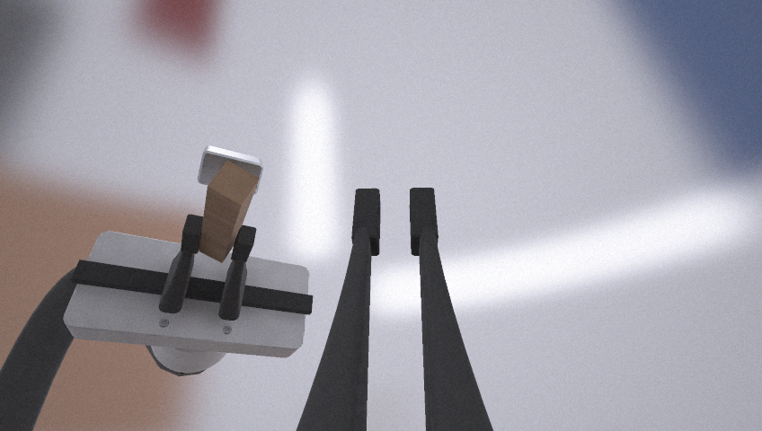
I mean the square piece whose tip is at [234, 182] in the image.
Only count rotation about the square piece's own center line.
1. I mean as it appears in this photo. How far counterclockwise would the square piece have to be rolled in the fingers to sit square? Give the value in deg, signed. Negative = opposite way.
19
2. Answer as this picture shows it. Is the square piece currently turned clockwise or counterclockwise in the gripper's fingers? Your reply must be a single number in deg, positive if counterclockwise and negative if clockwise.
-19
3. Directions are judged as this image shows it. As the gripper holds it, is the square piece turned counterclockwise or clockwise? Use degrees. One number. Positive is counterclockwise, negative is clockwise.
-19
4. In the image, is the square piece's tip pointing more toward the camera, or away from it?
Toward
